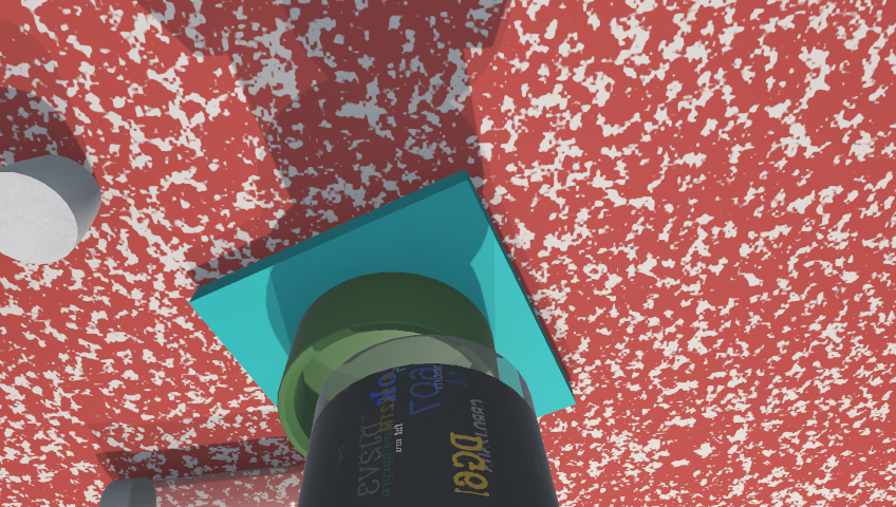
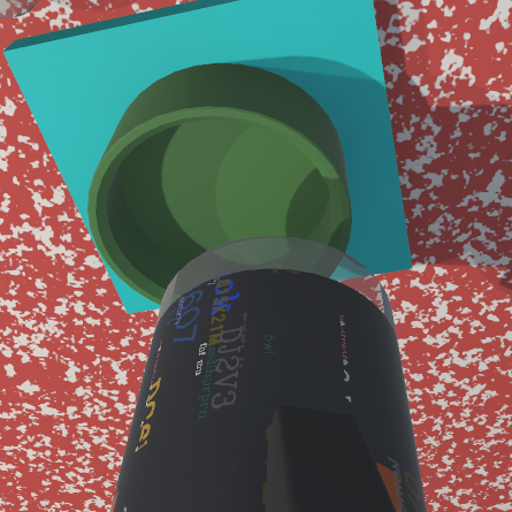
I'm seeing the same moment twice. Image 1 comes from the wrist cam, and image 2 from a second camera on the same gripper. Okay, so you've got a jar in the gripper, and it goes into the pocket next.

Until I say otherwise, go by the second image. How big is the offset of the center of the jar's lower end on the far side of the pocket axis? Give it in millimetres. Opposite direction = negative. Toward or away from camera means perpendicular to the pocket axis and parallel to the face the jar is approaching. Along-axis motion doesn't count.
11

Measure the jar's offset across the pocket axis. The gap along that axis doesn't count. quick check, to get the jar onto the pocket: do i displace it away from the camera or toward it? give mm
toward the camera, 11 mm

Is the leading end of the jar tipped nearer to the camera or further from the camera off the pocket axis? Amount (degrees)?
nearer, 1.7 degrees

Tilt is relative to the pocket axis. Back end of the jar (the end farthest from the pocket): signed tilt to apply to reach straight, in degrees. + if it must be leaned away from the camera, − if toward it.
-1.7°

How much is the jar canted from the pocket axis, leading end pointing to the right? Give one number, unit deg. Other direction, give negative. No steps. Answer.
0.5

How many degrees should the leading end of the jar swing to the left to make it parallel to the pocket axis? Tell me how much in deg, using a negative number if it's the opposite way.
0.5
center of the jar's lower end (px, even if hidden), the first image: (425, 414)
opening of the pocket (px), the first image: (390, 412)
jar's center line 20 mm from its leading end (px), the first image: (427, 487)
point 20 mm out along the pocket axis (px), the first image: (386, 474)
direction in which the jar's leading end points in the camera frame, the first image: [-0.06, -0.50, 0.86]
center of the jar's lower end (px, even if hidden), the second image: (276, 318)
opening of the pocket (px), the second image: (220, 225)
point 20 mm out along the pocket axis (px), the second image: (210, 286)
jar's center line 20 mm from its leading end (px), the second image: (273, 398)
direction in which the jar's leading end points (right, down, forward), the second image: [0.02, -0.54, 0.84]
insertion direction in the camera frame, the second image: [0.01, -0.52, 0.86]
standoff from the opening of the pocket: 16 mm
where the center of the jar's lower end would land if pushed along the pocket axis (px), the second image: (277, 268)
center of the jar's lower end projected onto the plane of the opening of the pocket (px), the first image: (425, 367)

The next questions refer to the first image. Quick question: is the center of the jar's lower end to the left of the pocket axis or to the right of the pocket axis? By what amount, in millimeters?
right, 8 mm

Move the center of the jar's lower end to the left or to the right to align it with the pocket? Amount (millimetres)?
left, 8 mm
